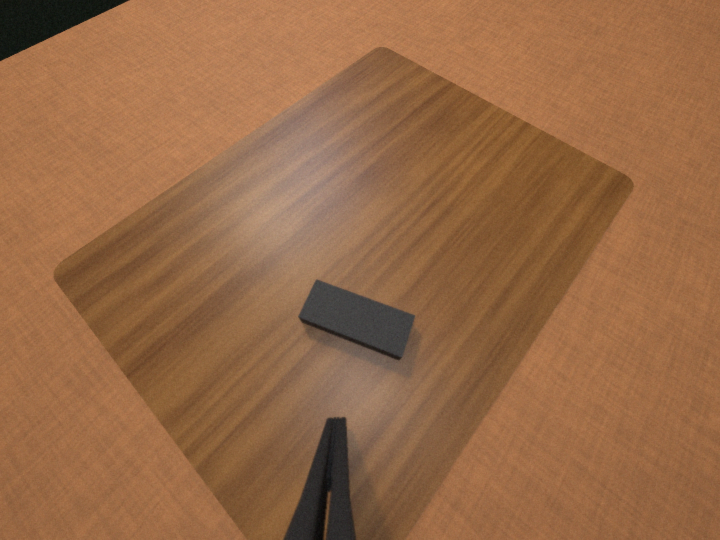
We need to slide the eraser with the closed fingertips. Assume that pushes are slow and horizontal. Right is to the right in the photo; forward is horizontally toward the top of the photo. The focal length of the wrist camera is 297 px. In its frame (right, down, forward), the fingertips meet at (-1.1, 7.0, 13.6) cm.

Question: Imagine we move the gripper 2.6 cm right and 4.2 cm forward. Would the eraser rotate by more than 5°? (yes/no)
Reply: yes
